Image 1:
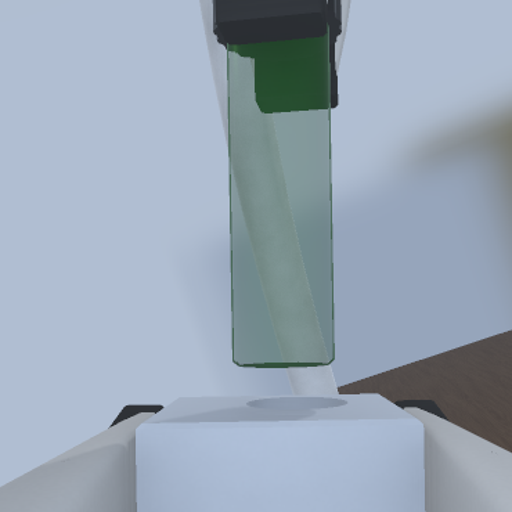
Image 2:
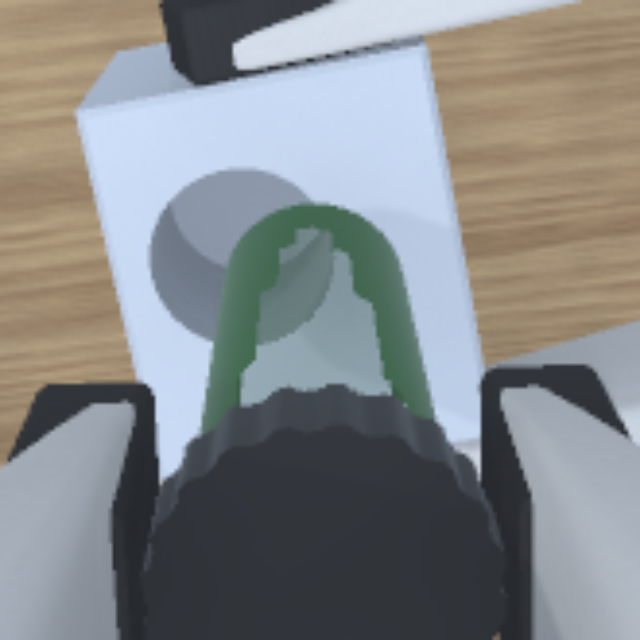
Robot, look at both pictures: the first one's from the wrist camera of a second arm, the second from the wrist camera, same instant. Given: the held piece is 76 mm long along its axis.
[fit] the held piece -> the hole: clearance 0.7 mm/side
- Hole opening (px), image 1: [296, 402]
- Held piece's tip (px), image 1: [283, 364]
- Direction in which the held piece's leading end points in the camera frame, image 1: [0.02, 1.00, 0.00]
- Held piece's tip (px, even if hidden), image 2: [313, 289]
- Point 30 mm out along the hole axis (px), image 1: [294, 265]
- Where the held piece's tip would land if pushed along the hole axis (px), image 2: [312, 268]
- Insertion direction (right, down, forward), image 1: [0.02, 1.00, 0.00]
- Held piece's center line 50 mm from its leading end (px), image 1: [279, 120]

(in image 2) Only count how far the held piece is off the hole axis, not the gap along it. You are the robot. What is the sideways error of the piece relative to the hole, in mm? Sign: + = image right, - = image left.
+9 mm

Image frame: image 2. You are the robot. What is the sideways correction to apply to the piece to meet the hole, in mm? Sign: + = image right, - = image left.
-9 mm
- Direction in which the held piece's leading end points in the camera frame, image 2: [-0.02, -0.24, 0.97]
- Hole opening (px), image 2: [242, 258]
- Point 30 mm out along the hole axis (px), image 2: [232, 337]
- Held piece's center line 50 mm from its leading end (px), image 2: [319, 456]
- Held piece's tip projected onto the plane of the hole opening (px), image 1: [284, 407]

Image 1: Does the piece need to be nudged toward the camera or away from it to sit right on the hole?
Away from it

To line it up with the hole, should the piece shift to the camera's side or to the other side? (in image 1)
the other side
